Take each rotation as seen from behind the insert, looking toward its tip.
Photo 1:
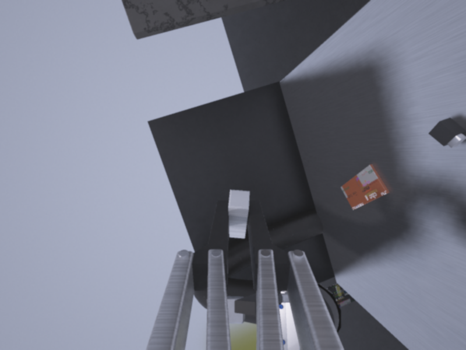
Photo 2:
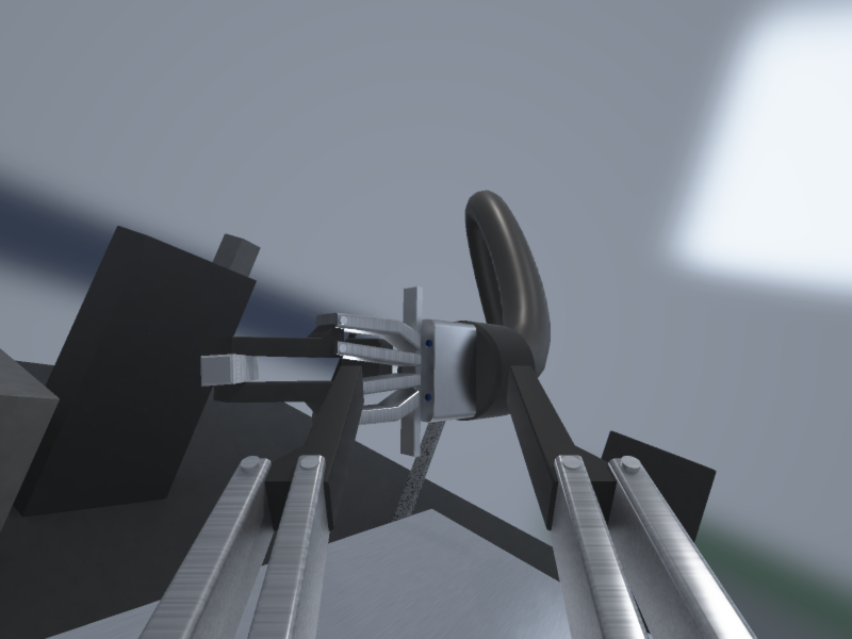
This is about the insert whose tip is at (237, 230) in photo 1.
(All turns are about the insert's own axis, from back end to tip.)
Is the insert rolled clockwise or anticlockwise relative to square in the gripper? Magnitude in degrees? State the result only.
5° clockwise
